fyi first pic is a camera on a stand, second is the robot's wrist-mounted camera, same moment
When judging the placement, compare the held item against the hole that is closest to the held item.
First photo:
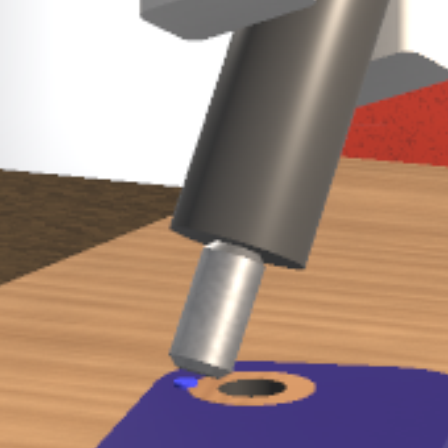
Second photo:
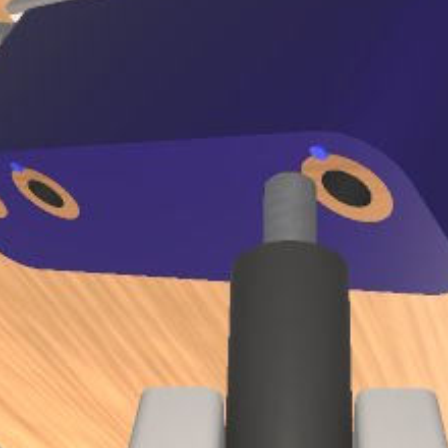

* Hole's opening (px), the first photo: (252, 388)
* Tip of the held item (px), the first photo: (197, 372)
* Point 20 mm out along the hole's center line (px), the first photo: (252, 159)
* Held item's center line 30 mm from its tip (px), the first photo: (304, 39)
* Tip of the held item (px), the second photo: (290, 181)
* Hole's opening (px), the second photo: (346, 188)
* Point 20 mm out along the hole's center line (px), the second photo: (262, 341)
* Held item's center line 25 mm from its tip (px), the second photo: (289, 399)
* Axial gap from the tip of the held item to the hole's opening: 2.3 mm
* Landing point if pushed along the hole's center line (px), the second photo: (300, 165)
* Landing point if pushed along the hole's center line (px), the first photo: (197, 399)

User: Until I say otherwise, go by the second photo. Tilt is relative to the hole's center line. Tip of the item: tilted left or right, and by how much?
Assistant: Left by 24°

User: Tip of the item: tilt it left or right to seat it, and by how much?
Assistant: Right by 24°

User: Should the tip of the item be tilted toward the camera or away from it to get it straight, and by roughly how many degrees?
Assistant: Toward the camera, 8°

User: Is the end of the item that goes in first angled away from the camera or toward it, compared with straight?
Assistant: away
